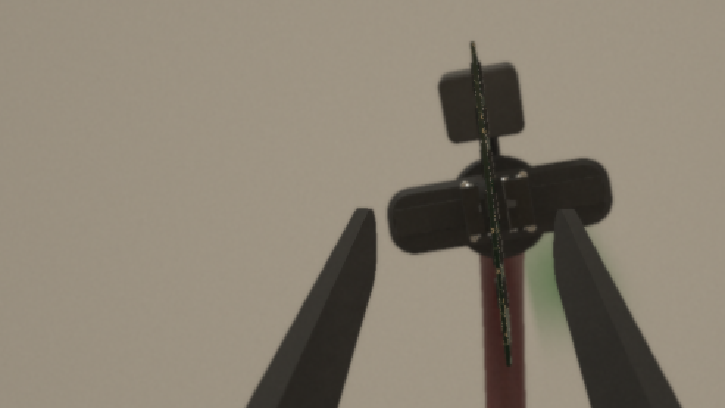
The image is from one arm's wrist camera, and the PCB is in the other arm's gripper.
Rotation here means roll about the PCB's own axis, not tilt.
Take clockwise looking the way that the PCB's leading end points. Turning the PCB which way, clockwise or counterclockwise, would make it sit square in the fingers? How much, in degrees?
3.1 degrees clockwise
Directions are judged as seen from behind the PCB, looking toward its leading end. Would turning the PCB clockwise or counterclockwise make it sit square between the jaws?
Clockwise
